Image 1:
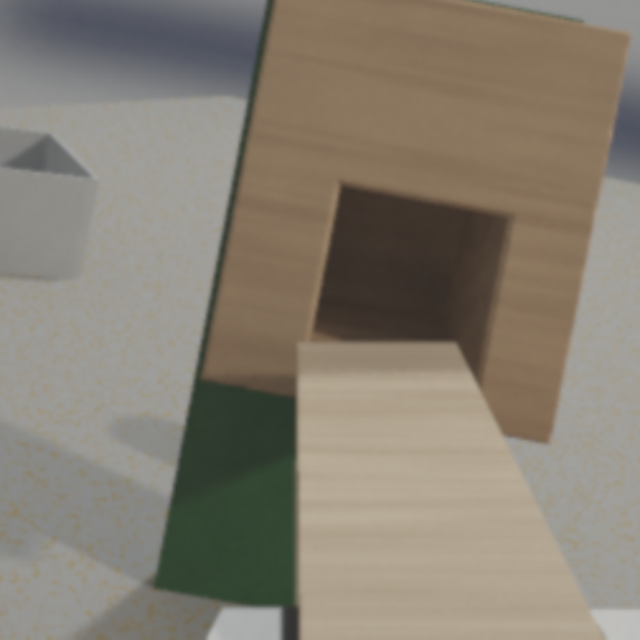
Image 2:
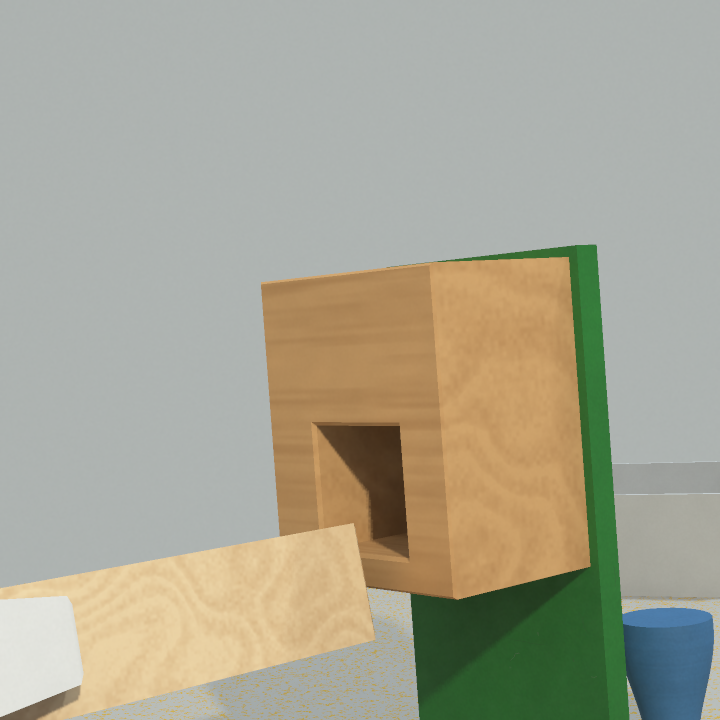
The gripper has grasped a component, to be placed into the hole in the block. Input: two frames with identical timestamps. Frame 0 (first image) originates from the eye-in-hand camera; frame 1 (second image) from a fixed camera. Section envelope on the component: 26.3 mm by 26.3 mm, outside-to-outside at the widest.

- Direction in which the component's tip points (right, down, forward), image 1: [-0.01, -0.01, 1.00]
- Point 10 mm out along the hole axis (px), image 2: [325, 495]
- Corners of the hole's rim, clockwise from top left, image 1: [340, 185], [509, 218], [476, 385], [307, 354]
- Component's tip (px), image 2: [332, 585]
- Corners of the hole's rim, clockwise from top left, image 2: [313, 425], [397, 426], [406, 558], [322, 549]
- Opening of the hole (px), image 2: [358, 490]
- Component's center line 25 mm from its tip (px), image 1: [388, 480]
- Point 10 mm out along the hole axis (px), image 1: [414, 300]
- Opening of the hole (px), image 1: [408, 286]

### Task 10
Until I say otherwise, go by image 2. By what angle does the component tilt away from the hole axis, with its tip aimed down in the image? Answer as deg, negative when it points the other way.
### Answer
0

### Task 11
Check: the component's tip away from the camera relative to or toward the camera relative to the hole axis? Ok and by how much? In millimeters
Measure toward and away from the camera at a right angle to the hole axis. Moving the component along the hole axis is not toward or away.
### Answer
6 mm away

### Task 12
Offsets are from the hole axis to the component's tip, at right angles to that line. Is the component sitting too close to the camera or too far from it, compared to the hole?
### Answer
Too far
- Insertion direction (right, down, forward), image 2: [0.76, -0.07, 0.65]
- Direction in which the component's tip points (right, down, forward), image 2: [0.76, -0.07, 0.65]
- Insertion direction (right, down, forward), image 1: [-0.01, -0.01, 1.00]
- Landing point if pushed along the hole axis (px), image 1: [372, 402]

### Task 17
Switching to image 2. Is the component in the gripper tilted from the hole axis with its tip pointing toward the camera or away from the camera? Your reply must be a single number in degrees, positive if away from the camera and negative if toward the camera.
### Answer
0

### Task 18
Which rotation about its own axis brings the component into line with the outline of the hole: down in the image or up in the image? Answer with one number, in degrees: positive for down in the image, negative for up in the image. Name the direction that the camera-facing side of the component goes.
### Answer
10

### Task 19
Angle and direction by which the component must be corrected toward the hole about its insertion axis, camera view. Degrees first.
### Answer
10° clockwise
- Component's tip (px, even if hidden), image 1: [375, 418]
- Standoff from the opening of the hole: 8 mm
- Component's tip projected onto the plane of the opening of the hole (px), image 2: [359, 579]

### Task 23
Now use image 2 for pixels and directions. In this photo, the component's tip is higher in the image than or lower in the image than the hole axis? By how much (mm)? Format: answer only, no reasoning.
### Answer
20 mm lower

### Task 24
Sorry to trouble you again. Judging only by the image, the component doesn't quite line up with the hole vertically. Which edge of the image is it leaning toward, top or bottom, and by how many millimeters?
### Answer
Bottom, 20 mm

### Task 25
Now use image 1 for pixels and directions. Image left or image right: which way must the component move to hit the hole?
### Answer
Image right

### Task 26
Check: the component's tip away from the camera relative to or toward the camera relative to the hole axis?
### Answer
Away
